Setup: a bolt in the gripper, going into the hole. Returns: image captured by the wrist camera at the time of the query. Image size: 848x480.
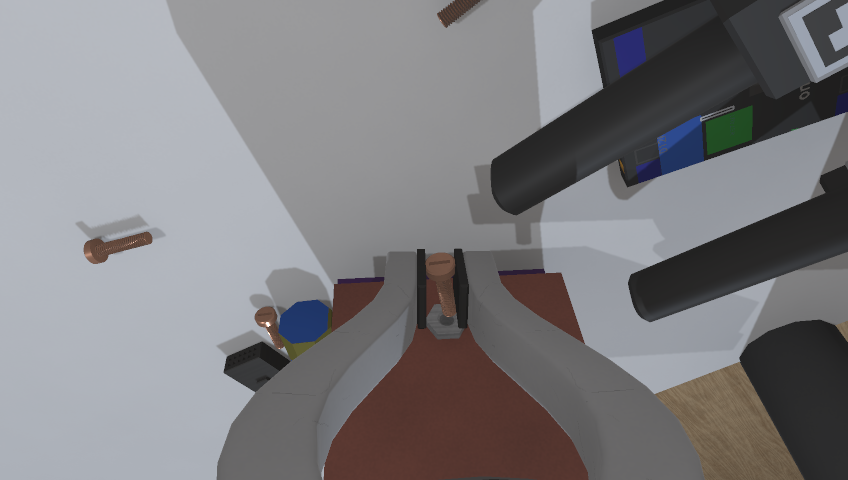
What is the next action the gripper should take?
Tilt the bolt's back end 9.7° right, pivoting on its leading end. Move the bolt 0.7 mm left and 4.0 mm to the far side. Then slide it straight in.
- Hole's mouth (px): (446, 318)
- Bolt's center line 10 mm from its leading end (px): (444, 287)
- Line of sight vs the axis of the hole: 37.3°
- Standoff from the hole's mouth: 8.4 mm
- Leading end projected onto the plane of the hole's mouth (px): (448, 330)
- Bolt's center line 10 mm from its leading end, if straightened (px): (451, 287)
